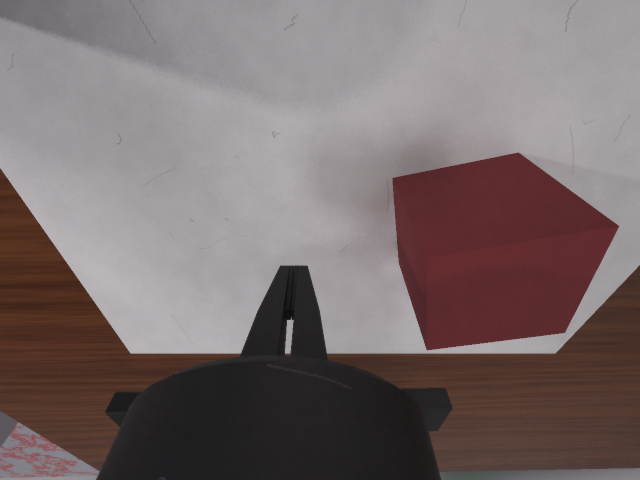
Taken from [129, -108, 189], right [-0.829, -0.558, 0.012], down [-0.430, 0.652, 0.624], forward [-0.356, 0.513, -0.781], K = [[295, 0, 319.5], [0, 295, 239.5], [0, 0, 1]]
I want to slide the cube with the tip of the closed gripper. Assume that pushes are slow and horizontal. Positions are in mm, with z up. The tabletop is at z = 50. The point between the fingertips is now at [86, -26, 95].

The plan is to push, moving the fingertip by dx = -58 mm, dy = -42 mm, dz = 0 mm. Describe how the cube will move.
It slides, and turns clockwise by about 15° (seen from above).

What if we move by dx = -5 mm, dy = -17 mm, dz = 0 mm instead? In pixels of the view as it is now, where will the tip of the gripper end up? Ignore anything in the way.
[326, 249]

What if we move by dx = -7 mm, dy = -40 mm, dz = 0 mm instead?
[364, 212]

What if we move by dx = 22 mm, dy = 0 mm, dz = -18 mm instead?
[256, 224]

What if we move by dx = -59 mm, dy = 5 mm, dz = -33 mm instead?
[376, 275]
